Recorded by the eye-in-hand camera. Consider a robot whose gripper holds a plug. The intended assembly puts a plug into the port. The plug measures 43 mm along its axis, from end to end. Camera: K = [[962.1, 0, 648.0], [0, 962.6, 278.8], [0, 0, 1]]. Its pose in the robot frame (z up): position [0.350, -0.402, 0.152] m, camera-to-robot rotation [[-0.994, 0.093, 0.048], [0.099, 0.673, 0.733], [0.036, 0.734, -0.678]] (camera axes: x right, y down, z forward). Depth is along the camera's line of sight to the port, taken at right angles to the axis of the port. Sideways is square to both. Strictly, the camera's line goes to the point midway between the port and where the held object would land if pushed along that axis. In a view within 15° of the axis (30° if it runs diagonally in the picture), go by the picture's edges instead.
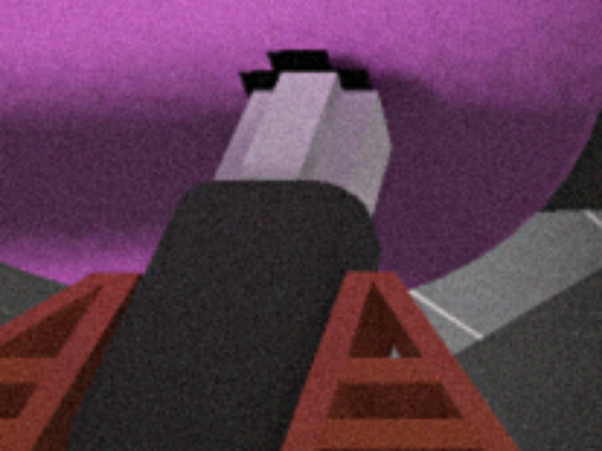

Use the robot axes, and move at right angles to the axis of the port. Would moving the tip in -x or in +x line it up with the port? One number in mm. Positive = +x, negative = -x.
1.9
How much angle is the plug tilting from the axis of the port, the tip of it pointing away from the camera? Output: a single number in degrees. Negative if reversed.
-1.0
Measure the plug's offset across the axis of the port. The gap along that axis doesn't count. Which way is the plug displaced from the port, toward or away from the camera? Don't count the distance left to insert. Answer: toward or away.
toward
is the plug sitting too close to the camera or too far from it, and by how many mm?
too close to the camera, 1.0 mm
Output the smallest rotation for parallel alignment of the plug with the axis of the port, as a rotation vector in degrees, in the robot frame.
[0, -2, 0]
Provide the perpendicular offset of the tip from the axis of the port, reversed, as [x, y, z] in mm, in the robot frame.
[1.9, 0.0, 0.0]
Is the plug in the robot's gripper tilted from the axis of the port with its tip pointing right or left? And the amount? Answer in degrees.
right, 1.8 degrees
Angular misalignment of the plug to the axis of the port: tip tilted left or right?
right
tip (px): (324, 118)
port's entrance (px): (312, 100)
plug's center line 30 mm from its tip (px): (233, 367)
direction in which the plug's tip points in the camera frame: [0.00, -0.74, 0.68]
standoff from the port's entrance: 3.1 mm
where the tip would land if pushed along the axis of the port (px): (331, 98)
